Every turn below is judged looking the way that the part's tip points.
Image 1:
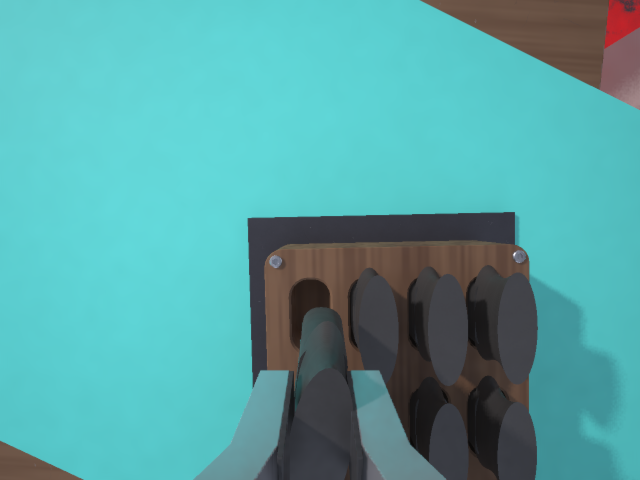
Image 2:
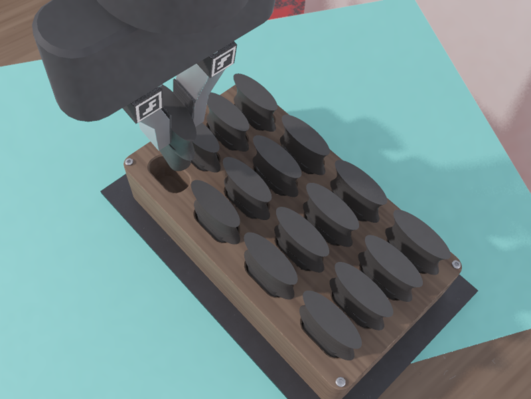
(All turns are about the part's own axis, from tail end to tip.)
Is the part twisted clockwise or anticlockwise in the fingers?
Clockwise
